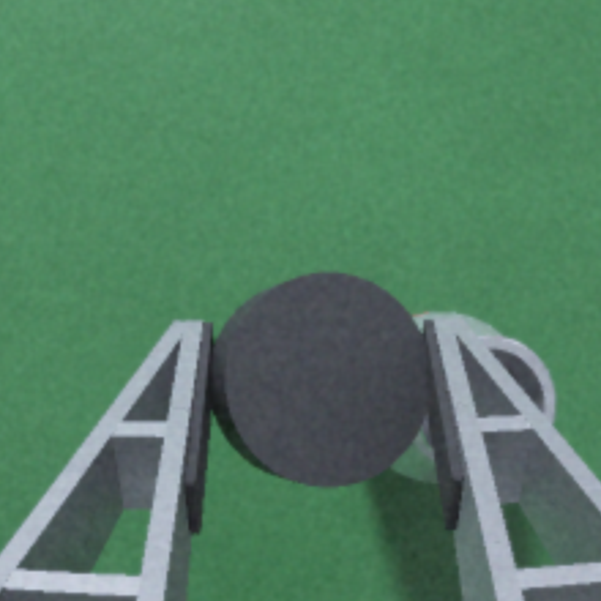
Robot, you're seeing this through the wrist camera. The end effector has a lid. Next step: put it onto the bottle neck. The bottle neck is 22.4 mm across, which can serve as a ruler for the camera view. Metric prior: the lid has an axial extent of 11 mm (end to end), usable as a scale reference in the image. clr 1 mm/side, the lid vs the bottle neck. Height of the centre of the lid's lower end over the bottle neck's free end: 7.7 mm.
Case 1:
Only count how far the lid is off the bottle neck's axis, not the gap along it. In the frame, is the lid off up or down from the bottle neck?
up

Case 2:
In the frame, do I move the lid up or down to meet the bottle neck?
down

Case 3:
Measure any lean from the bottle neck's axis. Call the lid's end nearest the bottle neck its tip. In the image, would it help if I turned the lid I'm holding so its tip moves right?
Yes

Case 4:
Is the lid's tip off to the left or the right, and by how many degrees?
The left, 14.6°

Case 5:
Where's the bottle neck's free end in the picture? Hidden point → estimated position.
(487, 407)

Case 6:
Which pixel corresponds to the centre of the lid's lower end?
(306, 381)

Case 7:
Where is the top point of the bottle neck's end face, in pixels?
(487, 338)

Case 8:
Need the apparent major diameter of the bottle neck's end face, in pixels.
139 px

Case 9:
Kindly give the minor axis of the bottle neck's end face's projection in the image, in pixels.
133 px

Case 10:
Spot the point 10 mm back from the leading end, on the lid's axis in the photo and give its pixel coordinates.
(329, 379)

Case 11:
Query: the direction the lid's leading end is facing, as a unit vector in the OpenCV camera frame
[-0.28, 0.26, 0.93]

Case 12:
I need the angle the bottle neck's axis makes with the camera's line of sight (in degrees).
13.4°

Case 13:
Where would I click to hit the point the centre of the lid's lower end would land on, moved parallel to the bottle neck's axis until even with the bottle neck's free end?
(304, 379)

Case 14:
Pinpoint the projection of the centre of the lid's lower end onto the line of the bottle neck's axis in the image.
(499, 409)
